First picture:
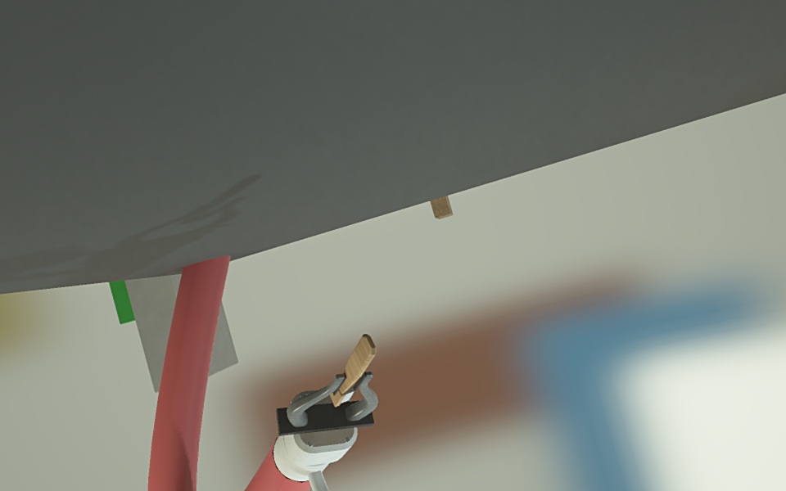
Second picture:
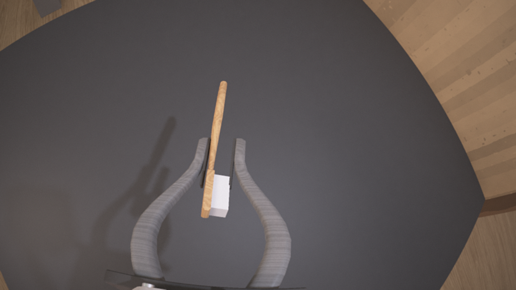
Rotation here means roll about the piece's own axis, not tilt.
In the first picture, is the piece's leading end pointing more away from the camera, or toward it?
Toward
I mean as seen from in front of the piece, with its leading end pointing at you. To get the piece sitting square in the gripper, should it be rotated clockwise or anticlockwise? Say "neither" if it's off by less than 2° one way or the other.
Clockwise
